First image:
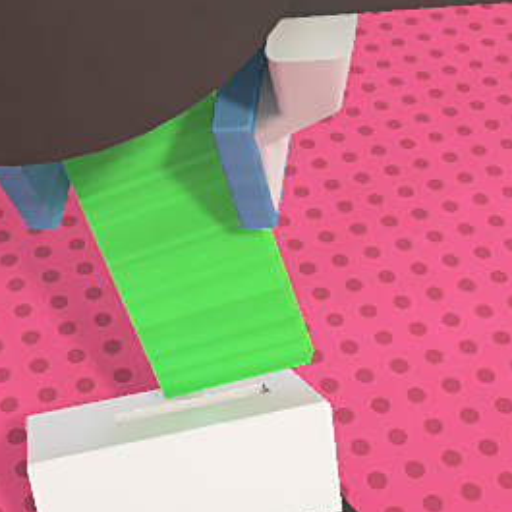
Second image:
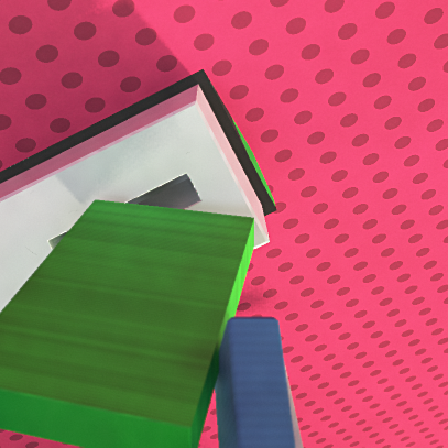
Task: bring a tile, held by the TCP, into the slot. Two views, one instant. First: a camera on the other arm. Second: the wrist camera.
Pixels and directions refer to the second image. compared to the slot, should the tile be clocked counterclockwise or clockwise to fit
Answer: counterclockwise

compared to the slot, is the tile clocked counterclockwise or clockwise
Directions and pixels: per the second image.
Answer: clockwise

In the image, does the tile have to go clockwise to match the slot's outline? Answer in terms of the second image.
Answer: No.

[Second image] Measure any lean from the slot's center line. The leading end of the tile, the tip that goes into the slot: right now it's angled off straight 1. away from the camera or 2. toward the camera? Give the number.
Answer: 2

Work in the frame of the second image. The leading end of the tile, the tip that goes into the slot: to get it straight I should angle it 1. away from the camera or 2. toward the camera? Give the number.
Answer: 1

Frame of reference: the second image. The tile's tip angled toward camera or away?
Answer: toward

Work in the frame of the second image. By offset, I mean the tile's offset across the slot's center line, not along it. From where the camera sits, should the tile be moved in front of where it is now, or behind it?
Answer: behind

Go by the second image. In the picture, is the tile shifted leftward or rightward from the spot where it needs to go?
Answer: It's shifted rightward.

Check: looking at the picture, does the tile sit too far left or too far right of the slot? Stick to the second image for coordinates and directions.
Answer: Too far right

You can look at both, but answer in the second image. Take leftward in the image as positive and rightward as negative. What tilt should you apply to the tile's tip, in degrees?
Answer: 9°
